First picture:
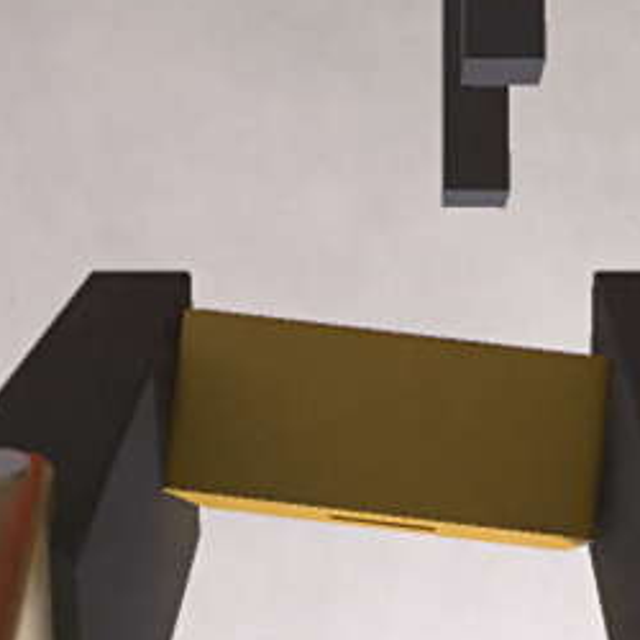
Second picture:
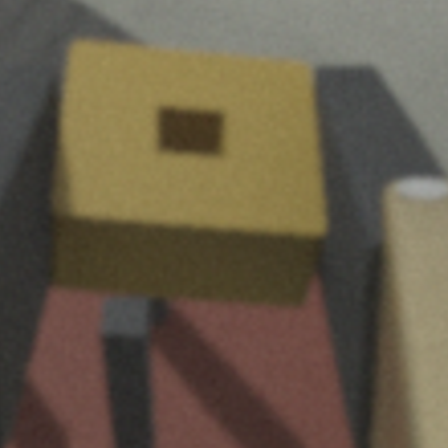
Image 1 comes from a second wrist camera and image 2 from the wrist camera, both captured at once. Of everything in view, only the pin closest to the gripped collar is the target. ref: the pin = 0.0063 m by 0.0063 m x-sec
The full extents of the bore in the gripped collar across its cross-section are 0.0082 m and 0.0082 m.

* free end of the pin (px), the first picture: [502, 72]
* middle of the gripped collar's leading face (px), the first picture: [401, 357]
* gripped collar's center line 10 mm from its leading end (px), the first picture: [386, 485]
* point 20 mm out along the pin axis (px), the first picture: [504, 318]
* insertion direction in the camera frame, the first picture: [0.00, -0.98, 0.19]
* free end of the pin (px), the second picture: [124, 316]
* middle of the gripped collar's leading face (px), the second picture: [179, 207]
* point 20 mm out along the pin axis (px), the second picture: [116, 223]
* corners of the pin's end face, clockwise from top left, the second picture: [103, 296], [148, 298], [145, 335], [99, 334]
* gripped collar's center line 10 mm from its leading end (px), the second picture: [188, 149]
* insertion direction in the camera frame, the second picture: [0.00, 0.70, 0.72]
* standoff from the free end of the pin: 23 mm
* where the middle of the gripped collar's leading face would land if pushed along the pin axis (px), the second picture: [182, 315]
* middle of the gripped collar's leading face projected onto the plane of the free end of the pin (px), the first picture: [402, 72]
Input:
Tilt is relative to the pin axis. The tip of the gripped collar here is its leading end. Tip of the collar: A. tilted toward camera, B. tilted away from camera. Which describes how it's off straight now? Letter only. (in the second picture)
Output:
A
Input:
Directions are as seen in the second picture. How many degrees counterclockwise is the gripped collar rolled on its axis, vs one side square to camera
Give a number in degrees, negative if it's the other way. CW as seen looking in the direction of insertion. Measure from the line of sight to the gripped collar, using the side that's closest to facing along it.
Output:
6
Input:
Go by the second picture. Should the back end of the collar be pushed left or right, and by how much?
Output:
Left, 7°
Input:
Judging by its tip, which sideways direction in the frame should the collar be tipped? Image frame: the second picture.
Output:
Right
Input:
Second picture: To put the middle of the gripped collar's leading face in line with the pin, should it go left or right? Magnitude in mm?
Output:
left, 8 mm
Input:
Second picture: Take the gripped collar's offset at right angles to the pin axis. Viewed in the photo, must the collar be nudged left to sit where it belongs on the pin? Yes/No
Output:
Yes
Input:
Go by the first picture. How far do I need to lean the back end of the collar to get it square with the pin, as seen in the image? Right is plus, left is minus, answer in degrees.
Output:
7°
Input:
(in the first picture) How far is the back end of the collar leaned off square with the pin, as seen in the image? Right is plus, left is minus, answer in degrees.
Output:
-7°
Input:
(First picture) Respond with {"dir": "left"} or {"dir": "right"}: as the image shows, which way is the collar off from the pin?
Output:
{"dir": "left"}
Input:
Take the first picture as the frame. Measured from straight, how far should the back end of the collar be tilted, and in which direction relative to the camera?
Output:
4°, toward the camera
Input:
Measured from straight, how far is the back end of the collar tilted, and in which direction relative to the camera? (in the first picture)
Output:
4°, away from the camera
